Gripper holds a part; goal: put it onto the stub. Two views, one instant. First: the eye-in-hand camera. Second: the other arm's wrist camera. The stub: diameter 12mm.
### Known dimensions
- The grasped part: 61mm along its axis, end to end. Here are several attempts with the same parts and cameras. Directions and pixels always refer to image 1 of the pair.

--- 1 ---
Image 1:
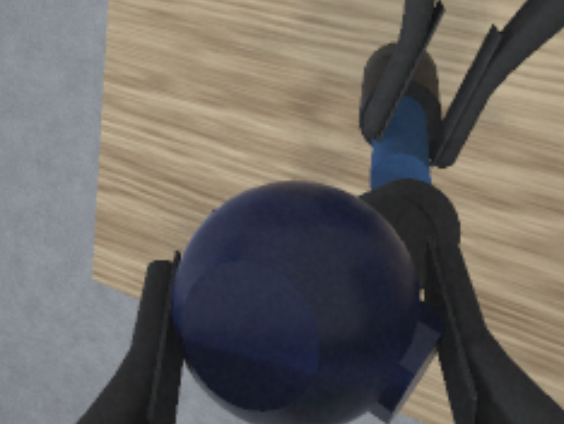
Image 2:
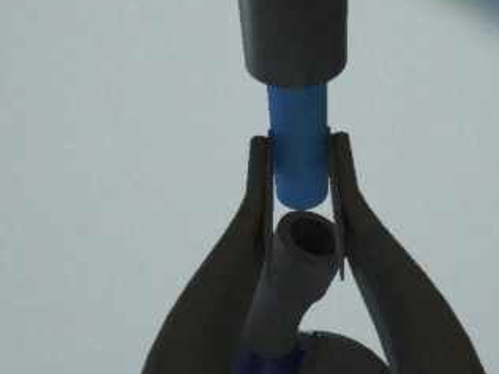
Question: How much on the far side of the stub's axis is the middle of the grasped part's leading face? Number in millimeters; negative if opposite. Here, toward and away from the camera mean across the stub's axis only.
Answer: 1.7

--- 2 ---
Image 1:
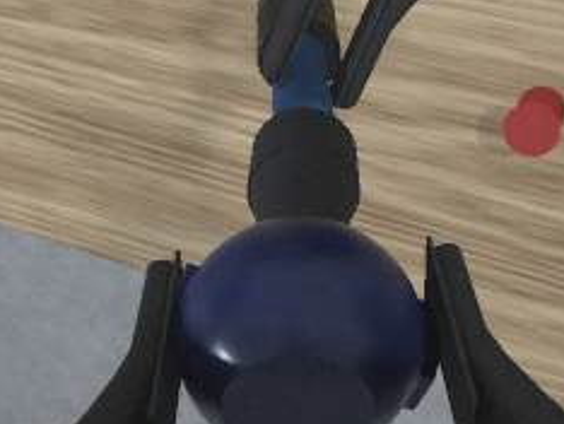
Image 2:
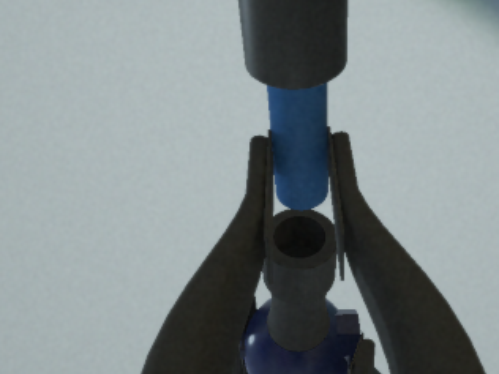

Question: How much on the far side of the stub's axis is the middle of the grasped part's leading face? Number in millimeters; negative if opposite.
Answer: -1.9
